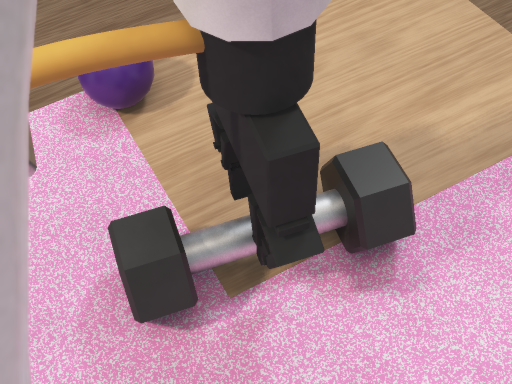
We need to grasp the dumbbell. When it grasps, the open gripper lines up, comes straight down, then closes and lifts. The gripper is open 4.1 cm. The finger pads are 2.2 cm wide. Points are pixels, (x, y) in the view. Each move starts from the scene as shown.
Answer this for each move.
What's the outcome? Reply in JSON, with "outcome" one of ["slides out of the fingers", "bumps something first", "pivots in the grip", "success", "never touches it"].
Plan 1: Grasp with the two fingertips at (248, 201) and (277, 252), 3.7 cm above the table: {"outcome": "slides out of the fingers"}
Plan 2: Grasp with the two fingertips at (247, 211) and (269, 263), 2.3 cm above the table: {"outcome": "success"}
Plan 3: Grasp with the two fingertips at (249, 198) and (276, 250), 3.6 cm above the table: {"outcome": "slides out of the fingers"}
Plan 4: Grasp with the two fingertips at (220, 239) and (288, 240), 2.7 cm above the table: {"outcome": "bumps something first"}
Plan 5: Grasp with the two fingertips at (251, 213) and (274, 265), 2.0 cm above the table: {"outcome": "success"}
